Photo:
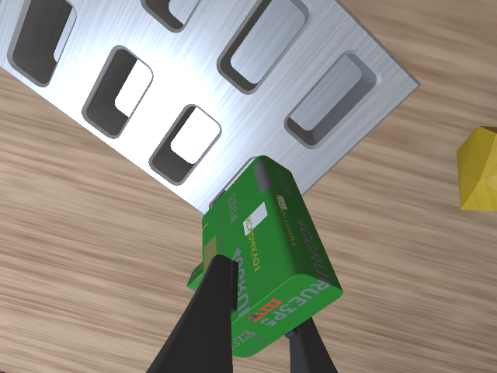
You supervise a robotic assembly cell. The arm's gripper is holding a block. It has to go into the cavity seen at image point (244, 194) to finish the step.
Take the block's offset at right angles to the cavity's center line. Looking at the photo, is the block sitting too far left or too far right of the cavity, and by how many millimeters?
Too far right, 1.1 mm

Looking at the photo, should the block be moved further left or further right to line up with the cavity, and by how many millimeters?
Further left, 1.1 mm

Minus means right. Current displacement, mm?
-1.1 mm

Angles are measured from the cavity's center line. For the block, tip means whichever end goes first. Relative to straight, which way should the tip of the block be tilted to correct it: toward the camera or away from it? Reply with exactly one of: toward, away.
away

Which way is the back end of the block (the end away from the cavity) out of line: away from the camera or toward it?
Away from the camera

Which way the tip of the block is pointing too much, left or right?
It points too much to the left.

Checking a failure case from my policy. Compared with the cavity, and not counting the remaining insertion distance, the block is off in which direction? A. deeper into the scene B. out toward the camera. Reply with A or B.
B

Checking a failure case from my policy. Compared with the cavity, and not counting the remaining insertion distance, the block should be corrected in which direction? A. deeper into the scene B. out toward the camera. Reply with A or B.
A
